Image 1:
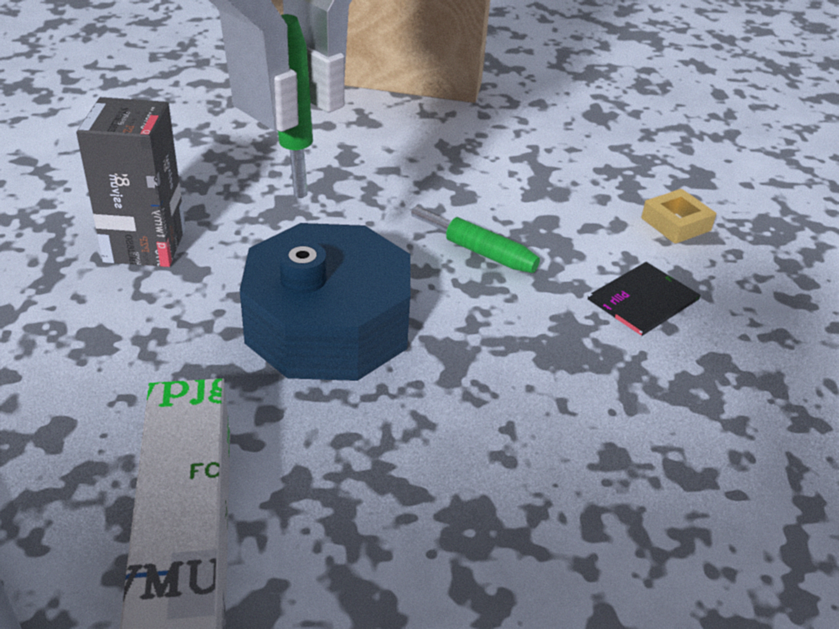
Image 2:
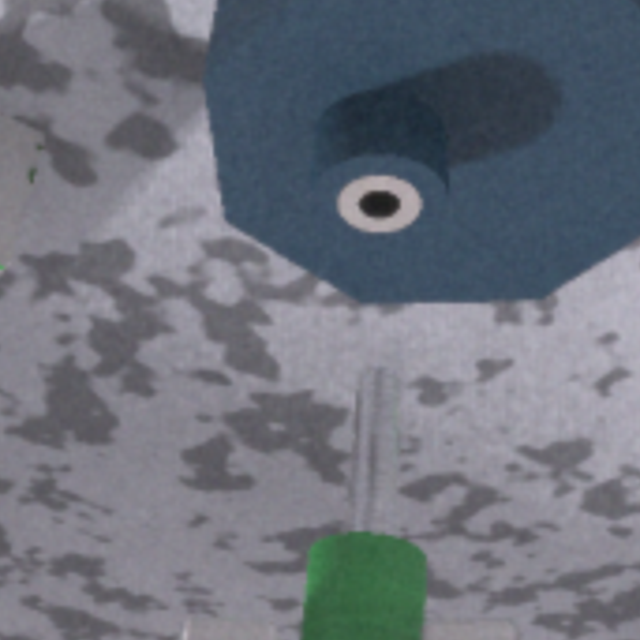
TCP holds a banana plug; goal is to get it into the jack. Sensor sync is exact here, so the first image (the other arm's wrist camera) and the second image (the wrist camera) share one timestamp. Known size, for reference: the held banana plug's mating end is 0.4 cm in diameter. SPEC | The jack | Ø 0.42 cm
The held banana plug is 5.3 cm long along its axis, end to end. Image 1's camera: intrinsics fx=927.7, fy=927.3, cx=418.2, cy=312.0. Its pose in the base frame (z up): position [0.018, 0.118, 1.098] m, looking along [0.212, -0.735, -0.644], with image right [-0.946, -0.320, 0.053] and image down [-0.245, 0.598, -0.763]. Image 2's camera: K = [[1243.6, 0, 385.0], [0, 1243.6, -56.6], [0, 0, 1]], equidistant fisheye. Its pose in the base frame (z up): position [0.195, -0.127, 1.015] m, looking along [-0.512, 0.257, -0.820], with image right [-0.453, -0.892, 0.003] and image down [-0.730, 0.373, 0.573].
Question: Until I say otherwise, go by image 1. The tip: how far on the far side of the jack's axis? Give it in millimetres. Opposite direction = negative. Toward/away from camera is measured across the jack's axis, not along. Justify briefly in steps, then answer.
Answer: Image 1: tip at [300, 195], jack at [302, 254]
Image 2: tip at [380, 377], jack at [379, 204]
Let g be the gap along the axis, d the offset away from image 1's camera, and s the offset to the right in image 1
s ≈ 0.1 mm
In image 1 it looks 16.9 mm out along the axis: 0.8 g + 0.6 d = 16.9
In image 2 it looks 15.4 mm out along the axis: 0.73 g - 0.54 d + 0.42 s = 15.4
Solving: g = 21.1 mm, d = 0.1 mm
Answer: 0.1

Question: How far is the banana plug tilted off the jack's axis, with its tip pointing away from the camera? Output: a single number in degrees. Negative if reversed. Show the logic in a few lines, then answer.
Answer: If it were straight, the banana plug would be seen about 57° from end-on
It's seen about 55° from end-on
Its rear end leans 57 - 55 = 2° closer to the camera, so its tip points farther from the camera
Answer: 2

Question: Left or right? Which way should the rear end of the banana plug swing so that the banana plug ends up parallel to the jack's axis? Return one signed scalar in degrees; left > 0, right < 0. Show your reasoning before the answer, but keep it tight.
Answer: Tip at [300, 195]
50 mm back along its center line: [286, 29]
If it were straight, that would be at [295, 27]
The difference has a component of 8.9 px left
At about 4.04 px/mm, that's 8.9 / 4.04 = 2.2 mm
Its rear end leans asin(2.2 / 50) = 3° that way, so its tip points right
Answer: -3
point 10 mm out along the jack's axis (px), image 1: [301, 227]
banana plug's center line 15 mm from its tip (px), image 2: [370, 526]
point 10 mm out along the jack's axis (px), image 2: [379, 281]
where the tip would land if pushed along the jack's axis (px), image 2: [380, 204]
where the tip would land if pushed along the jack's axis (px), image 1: [302, 254]
